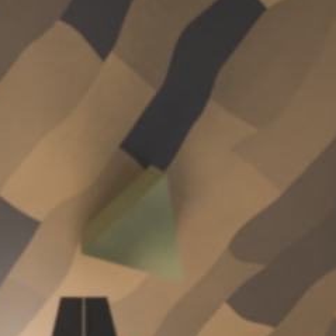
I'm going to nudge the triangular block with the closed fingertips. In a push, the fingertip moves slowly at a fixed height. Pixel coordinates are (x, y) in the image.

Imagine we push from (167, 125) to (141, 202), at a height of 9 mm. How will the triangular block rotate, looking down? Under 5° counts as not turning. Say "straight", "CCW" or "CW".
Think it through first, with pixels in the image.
In the image, it goes mostly down.
The center of mass is at (137, 227). Projected to the push's height, it's at (135, 223).
The push's line passes through the center of mass.
Pushing down, through the center of mass, slides it with almost no turn.
Answer: straight
